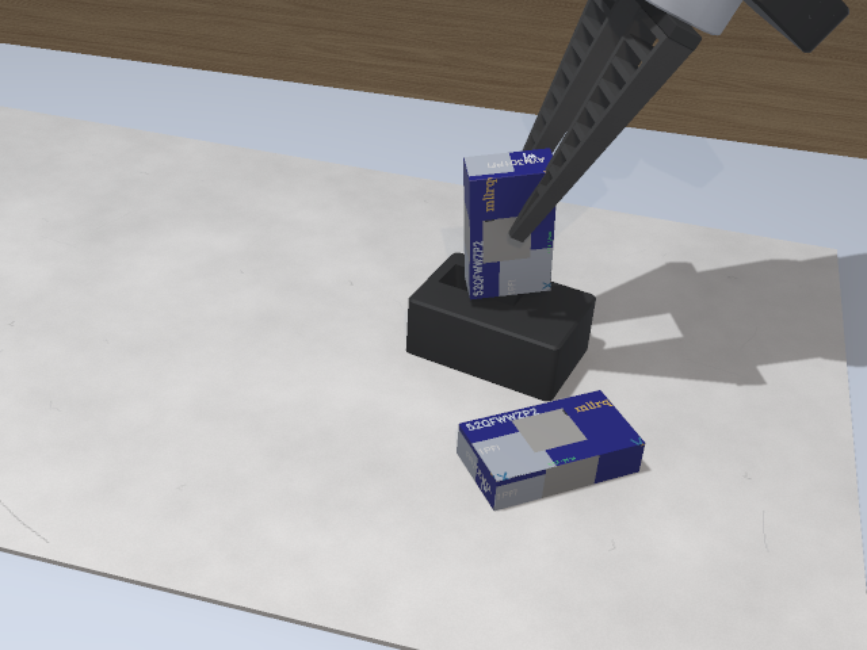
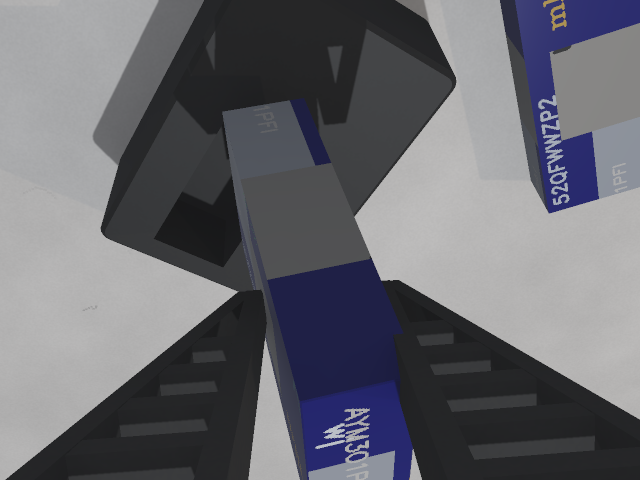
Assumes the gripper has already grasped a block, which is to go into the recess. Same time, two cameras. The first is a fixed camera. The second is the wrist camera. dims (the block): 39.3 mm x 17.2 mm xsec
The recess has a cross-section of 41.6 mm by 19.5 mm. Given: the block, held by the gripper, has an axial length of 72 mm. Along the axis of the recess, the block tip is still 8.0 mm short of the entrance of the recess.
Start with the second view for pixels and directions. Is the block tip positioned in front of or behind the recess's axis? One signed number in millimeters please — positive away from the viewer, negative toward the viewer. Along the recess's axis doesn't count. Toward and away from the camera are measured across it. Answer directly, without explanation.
-10.2
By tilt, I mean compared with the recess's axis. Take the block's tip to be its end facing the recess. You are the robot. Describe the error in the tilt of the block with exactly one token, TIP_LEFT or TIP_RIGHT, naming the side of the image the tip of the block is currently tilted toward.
TIP_LEFT
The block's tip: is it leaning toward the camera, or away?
toward
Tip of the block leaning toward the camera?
Yes
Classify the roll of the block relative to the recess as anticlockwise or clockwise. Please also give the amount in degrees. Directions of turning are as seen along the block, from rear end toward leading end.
35° anticlockwise
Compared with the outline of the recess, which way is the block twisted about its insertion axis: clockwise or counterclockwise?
It's twisted counterclockwise.
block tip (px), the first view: (507, 283)
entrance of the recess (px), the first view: (483, 284)
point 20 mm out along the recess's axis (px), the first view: (487, 250)
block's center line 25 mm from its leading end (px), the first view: (508, 244)
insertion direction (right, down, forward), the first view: [-0.06, 0.81, 0.58]
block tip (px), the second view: (271, 178)
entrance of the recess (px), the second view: (227, 194)
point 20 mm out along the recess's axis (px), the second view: (224, 245)
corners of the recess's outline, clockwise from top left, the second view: (231, 109), (306, 147), (223, 267), (153, 238)
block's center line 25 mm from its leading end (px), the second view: (294, 253)
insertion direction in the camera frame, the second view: [-0.07, -0.61, 0.79]
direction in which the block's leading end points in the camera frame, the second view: [-0.24, -0.67, 0.70]
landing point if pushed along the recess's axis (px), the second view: (270, 159)
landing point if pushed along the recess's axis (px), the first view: (505, 296)
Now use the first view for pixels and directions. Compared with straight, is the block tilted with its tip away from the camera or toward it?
It's tilted with its tip away from the camera.
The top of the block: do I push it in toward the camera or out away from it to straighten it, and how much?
Out away from the camera, 11 degrees
